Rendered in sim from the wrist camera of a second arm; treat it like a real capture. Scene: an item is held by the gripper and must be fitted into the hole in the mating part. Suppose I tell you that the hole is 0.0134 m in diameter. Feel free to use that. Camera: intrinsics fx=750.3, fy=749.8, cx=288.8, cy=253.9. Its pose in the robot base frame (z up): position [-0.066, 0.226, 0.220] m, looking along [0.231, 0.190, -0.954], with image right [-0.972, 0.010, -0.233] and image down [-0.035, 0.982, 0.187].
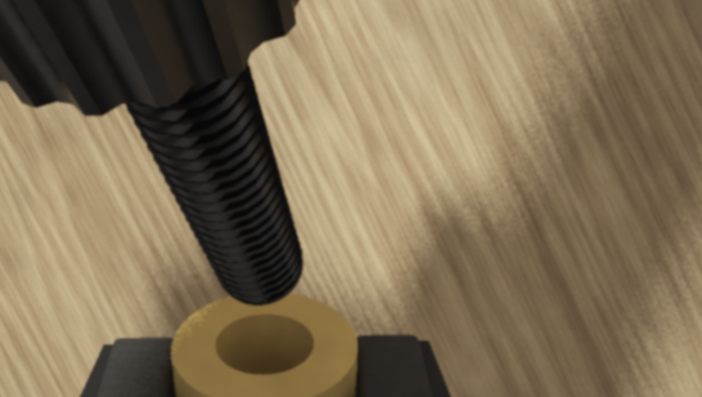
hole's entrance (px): (264, 342)
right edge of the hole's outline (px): (313, 340)
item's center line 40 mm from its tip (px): (180, 66)
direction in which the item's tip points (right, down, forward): [0.15, 0.46, 0.88]
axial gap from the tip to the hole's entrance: 9.1 mm
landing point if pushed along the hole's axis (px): (263, 322)
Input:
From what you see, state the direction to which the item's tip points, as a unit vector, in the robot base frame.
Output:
[0.04, 0.62, -0.78]
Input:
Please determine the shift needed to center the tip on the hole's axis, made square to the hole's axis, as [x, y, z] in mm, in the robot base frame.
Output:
[-1.3, 1.6, 4.2]
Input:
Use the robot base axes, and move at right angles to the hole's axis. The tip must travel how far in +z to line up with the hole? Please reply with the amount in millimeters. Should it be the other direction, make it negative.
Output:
+4.2
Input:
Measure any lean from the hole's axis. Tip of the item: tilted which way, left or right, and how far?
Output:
9° to the right
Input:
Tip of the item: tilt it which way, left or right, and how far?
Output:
9° to the left
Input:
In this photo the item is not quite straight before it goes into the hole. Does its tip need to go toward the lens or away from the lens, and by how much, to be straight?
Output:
Toward the lens, 31°
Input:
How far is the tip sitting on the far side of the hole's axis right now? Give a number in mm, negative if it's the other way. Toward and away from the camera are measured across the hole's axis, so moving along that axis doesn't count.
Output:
+4.7
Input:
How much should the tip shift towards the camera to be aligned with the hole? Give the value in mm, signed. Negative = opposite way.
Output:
+4.7
